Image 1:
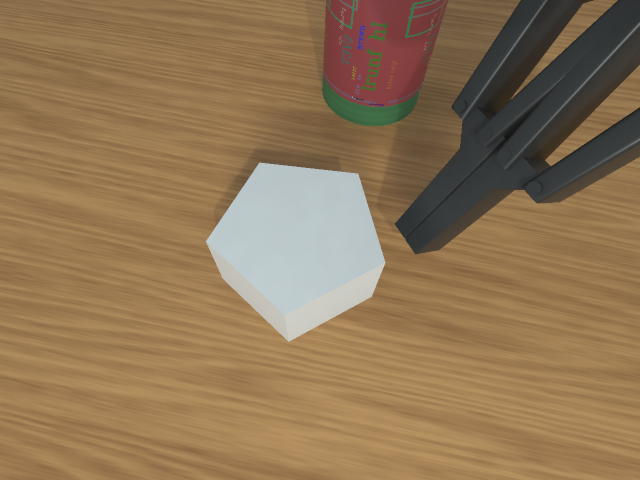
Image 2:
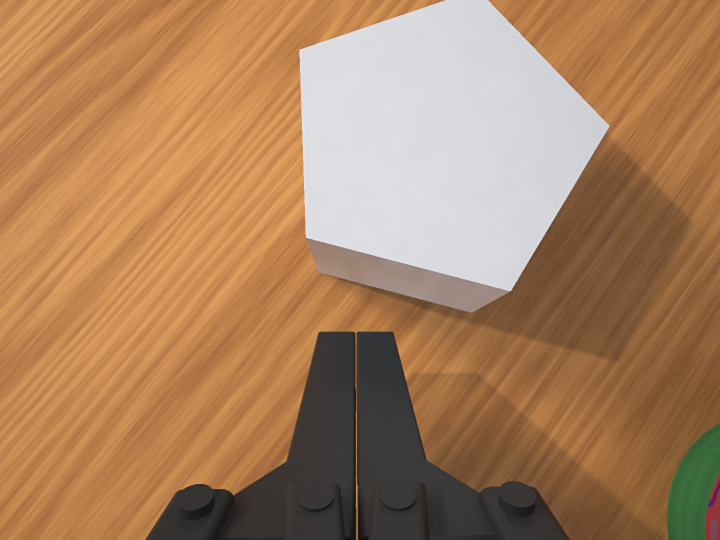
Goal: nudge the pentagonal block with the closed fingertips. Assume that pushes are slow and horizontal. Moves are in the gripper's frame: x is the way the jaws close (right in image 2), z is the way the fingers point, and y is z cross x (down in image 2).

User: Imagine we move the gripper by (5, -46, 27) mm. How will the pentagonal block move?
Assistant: It slides, and turns clockwise by about 25° (seen from above).

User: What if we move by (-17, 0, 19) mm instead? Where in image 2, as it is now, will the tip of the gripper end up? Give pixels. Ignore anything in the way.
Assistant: (289, 331)
